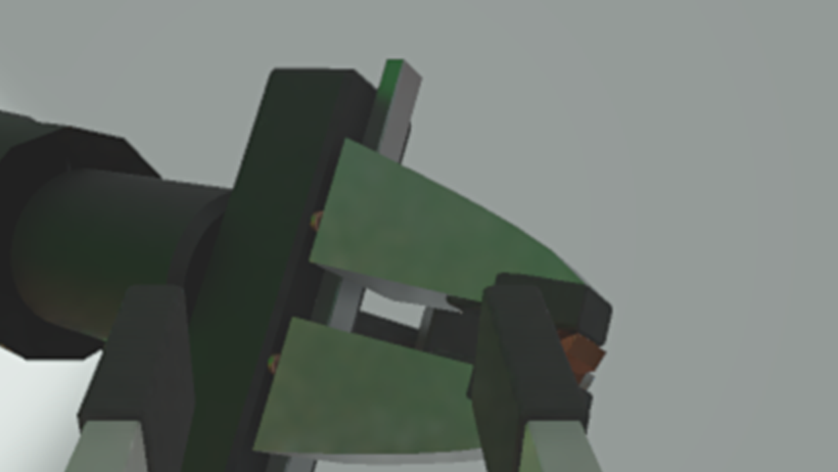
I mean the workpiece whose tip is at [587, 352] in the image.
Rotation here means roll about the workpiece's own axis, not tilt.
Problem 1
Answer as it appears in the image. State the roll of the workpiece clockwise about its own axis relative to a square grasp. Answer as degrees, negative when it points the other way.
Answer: +17.9

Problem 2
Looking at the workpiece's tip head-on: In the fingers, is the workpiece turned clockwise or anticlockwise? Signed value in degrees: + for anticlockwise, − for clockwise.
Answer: -17.9

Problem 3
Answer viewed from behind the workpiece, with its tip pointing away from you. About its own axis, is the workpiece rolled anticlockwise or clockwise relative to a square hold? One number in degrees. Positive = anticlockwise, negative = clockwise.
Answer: +17.9
